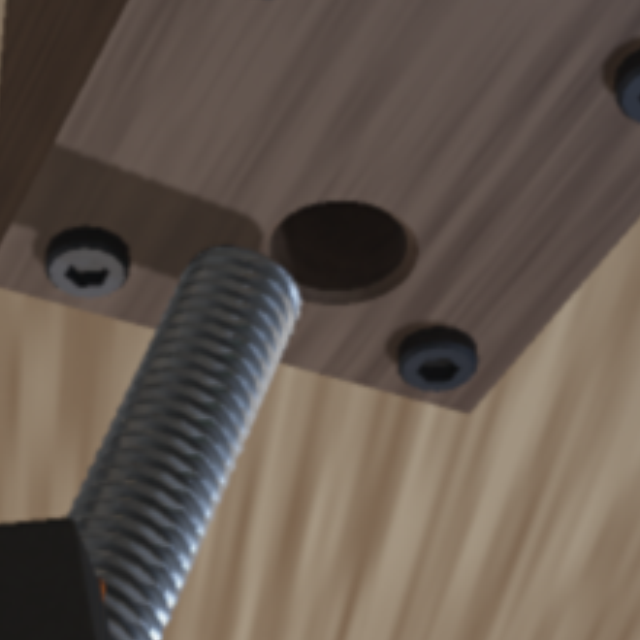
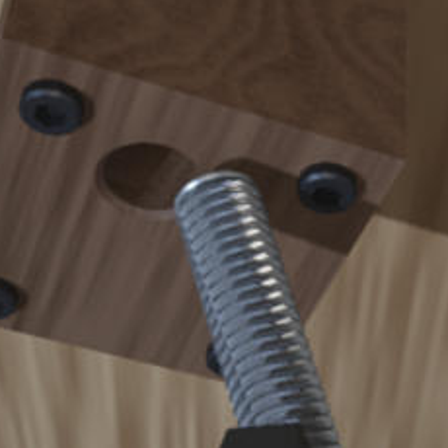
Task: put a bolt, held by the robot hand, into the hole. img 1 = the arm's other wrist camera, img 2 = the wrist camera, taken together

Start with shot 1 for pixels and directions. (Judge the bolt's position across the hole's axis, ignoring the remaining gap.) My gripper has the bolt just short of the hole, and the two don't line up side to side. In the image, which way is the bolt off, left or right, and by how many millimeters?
Left, 6.2 mm

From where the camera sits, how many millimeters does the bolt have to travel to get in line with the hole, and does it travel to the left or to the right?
6.2 mm, to the right

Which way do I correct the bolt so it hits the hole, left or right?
right

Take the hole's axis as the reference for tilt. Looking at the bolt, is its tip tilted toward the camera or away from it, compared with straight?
away

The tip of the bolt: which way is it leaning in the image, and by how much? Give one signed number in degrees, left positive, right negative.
-17°

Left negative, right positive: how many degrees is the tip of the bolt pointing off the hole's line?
17°
